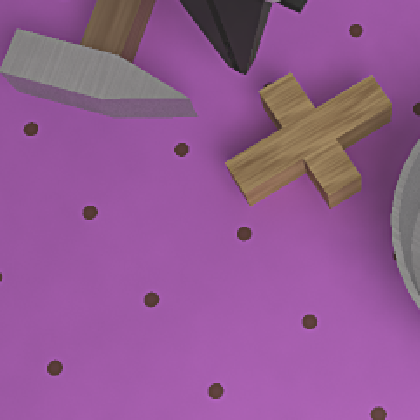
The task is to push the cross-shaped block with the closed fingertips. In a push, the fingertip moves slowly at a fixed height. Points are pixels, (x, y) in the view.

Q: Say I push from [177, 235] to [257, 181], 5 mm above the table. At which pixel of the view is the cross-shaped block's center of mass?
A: [310, 141]

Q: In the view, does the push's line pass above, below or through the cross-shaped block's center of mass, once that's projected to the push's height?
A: Through it

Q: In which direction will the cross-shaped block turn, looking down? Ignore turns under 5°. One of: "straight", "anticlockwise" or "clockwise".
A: straight
